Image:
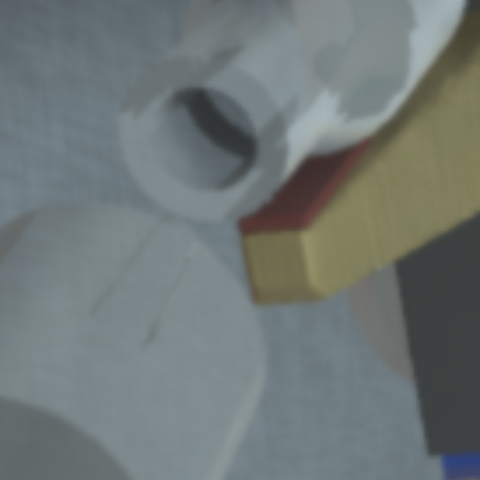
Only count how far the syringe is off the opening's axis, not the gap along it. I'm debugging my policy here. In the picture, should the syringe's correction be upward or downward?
Upward
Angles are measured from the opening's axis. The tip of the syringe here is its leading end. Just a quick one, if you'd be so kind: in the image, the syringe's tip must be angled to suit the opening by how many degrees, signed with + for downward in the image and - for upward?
+7°
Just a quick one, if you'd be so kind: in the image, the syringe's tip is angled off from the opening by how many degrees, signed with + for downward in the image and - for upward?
-7°
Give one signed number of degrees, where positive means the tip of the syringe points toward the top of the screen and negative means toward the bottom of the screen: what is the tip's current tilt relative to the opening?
7
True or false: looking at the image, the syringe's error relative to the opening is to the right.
True
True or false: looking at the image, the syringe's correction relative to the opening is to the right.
False
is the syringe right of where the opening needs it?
yes
